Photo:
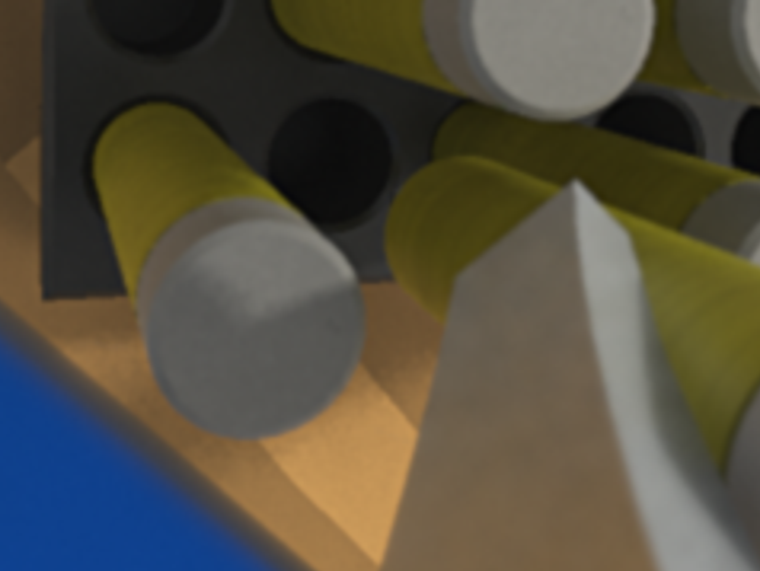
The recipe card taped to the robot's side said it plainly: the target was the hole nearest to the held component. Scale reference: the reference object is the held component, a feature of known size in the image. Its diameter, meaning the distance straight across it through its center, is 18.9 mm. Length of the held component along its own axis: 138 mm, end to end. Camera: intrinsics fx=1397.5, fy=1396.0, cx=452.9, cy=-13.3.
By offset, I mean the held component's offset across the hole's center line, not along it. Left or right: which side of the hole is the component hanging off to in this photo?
right

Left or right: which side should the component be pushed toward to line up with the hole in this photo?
left

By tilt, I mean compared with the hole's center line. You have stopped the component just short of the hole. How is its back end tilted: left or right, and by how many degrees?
Left, 2°

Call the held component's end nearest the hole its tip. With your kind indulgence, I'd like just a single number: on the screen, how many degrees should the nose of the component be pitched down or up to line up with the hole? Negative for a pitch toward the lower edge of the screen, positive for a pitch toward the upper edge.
+2°

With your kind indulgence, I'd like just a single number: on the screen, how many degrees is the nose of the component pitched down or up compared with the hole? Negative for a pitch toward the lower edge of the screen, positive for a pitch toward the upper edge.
-2°

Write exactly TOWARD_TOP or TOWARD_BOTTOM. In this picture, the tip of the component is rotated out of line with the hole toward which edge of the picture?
TOWARD_BOTTOM

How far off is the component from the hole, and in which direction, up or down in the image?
2 mm down

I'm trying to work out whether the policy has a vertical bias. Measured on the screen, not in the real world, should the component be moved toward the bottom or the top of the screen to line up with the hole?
Top
